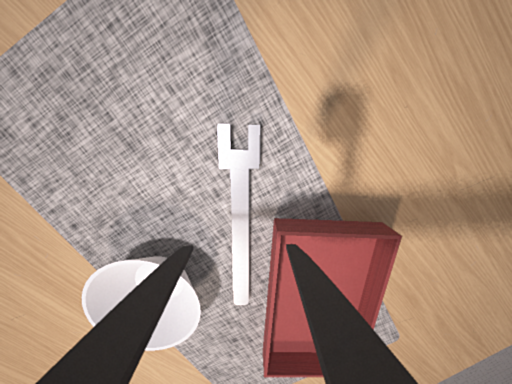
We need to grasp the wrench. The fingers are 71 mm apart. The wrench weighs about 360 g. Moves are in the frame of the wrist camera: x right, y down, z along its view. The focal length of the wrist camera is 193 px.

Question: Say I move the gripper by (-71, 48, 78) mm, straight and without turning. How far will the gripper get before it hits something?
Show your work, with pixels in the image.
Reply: Path of the gripper's tip: (239, 246) to (184, 268)
Height above the table: 73 mm to 10 mm
After 61 mm, a finger hits the bowl at (158, 265).
Answer: About 61 mm
